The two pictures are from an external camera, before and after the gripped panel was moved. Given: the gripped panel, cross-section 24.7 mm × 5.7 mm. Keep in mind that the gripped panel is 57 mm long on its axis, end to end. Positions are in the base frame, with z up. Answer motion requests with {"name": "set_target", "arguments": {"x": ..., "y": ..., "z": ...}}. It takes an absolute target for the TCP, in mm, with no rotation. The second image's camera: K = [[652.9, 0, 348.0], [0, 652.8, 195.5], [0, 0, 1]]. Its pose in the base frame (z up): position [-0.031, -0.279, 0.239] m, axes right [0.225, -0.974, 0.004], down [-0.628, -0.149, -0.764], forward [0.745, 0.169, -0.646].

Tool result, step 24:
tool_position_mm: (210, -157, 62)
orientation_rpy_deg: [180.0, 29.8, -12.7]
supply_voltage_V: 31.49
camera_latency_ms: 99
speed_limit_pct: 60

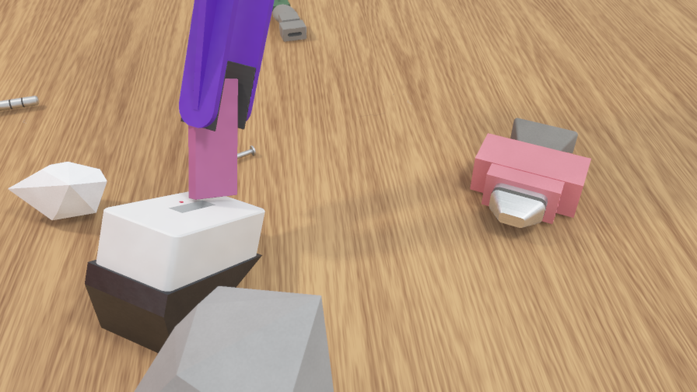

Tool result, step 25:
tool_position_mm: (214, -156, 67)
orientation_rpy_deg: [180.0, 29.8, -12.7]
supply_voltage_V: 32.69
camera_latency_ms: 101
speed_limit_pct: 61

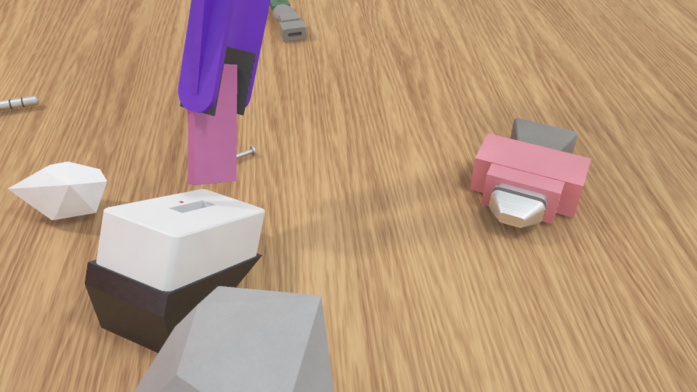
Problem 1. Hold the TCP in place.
{"name": "set_target", "arguments": {"x": 214, "y": -156, "z": 67}}

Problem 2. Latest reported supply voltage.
32.69 V
